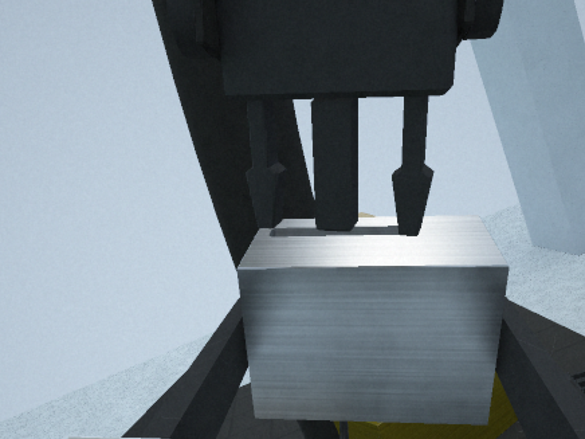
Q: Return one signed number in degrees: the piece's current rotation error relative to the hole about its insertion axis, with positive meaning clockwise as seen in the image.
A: 12
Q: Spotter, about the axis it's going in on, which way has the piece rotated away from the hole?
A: Clockwise
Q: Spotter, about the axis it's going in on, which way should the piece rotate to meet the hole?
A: Counterclockwise
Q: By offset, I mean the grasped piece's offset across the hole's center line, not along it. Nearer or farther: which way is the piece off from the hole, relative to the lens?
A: Nearer
